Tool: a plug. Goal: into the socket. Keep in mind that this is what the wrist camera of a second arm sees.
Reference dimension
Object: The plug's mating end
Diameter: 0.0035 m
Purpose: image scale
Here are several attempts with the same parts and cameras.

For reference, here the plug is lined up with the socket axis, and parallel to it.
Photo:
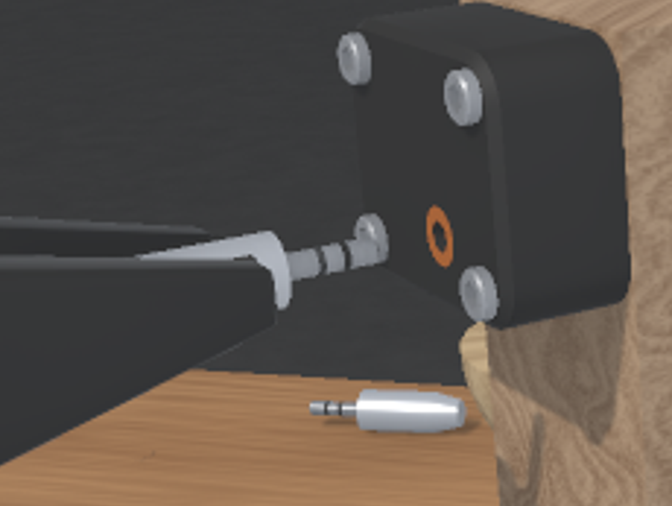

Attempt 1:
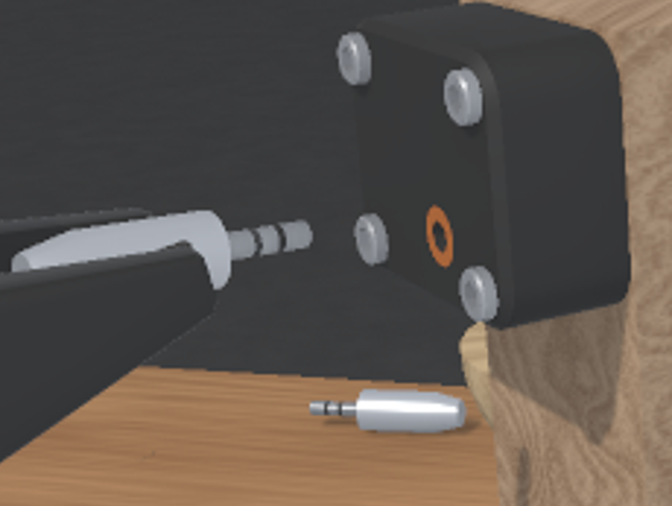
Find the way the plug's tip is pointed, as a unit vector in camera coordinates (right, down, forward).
[0.78, -0.18, 0.60]

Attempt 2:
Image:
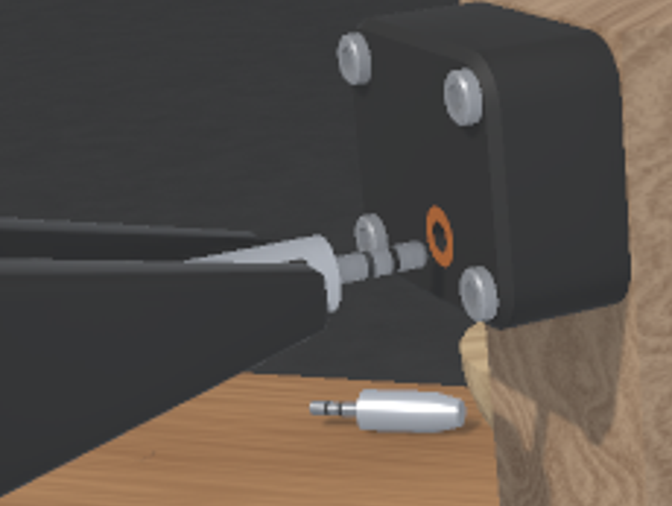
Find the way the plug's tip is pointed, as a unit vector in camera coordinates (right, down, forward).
[0.87, -0.21, 0.45]

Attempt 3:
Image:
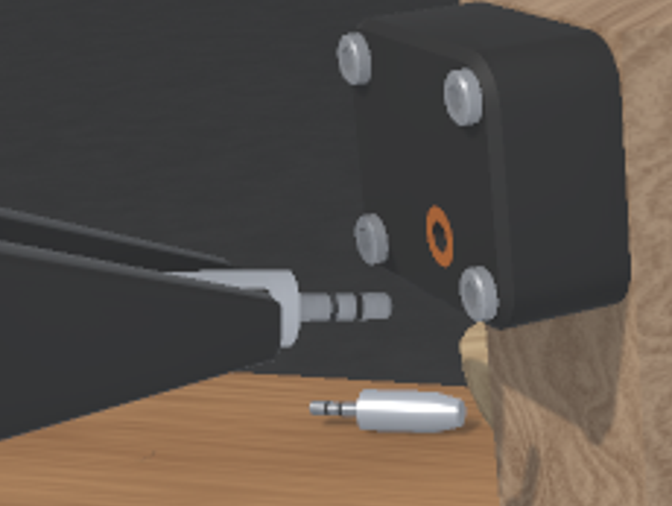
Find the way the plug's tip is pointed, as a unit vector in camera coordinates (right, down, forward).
[0.90, -0.03, 0.44]
